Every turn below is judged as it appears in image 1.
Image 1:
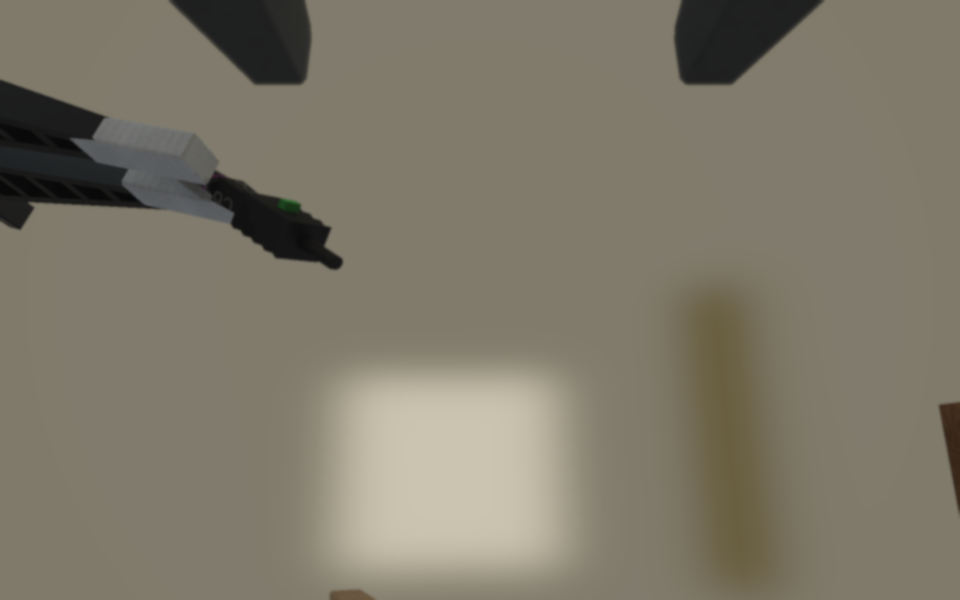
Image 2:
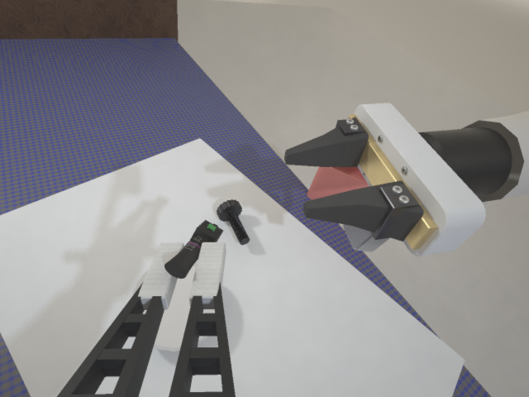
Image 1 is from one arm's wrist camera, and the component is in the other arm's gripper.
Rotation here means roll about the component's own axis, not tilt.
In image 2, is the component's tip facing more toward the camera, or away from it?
Away
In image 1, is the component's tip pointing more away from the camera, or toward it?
Toward
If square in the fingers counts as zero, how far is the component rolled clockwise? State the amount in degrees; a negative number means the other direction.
-30
